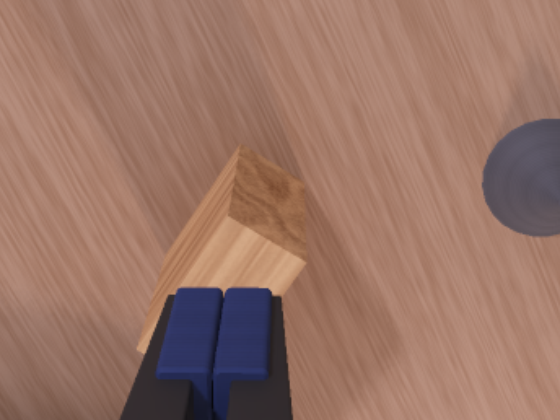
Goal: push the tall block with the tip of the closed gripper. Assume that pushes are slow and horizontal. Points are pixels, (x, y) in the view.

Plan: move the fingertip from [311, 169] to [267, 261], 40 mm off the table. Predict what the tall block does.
It slides, and turns clockwise by about 10° (seen from above).
